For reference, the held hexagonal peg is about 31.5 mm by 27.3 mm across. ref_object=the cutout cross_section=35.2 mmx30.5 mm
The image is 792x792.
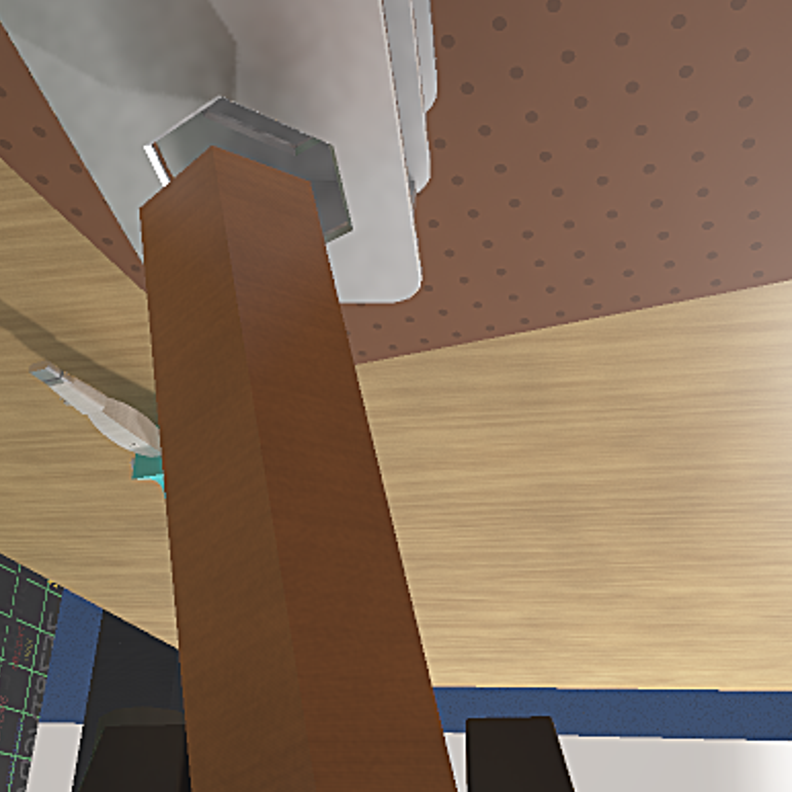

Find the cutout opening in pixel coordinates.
x=253, y=190
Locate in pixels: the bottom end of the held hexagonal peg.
x=237, y=239
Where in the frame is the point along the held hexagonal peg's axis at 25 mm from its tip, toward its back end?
x=255, y=343
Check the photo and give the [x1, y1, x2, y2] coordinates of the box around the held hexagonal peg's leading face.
[143, 150, 323, 314]
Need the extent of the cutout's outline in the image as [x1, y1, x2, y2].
[155, 107, 345, 257]
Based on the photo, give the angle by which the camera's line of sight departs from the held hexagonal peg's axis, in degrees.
35
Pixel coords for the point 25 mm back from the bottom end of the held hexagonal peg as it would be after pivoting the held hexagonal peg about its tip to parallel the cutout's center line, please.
x=218, y=371
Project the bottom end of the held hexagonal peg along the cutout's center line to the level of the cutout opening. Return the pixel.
x=247, y=168
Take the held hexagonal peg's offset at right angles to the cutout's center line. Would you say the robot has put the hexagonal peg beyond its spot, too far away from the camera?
No
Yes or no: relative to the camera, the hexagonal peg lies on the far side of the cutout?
No
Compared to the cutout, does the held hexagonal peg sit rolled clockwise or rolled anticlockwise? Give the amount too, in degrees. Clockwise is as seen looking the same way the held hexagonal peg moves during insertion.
4 degrees clockwise
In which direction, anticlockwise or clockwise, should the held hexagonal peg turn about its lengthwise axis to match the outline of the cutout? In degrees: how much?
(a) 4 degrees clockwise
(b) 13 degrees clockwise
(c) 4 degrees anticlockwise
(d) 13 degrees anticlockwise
c
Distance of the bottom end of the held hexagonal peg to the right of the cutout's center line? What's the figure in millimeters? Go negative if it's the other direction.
-2
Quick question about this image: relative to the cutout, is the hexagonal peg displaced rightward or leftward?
It's displaced leftward.
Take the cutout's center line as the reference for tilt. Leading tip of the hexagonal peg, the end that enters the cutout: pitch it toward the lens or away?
Toward the lens
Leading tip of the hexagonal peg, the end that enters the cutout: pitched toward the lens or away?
Away
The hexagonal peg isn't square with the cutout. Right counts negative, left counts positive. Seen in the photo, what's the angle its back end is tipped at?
-11°
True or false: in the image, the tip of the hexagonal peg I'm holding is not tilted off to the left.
False
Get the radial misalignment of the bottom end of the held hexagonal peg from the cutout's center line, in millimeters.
5
